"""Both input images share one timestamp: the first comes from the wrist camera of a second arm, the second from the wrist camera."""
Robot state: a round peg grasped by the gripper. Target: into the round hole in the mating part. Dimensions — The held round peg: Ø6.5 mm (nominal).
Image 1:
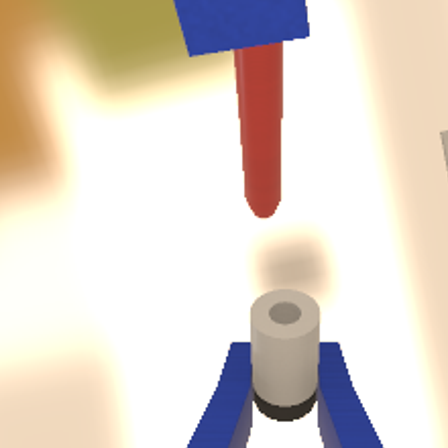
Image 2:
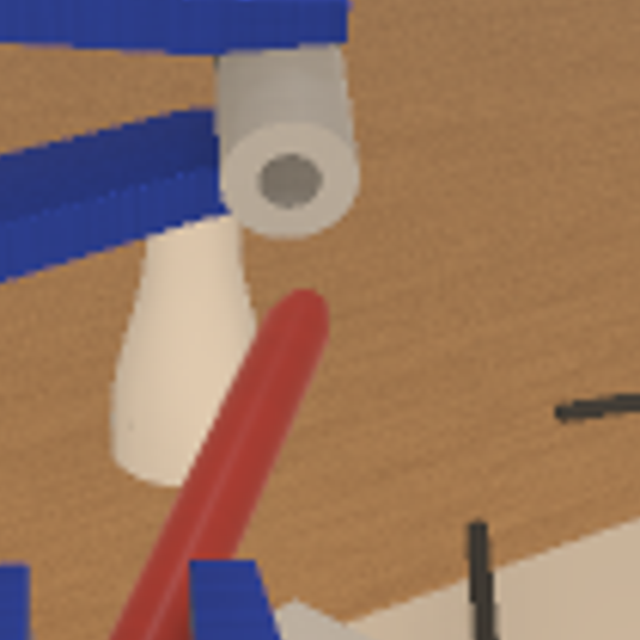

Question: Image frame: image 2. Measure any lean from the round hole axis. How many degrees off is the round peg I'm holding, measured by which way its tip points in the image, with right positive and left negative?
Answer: 19.2°
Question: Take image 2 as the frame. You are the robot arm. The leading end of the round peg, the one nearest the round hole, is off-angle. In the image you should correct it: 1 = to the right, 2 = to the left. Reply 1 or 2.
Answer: 2
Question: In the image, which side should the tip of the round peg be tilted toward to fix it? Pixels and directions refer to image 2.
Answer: Left
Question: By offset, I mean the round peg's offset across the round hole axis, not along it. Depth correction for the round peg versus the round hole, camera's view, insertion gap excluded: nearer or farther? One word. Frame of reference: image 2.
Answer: farther
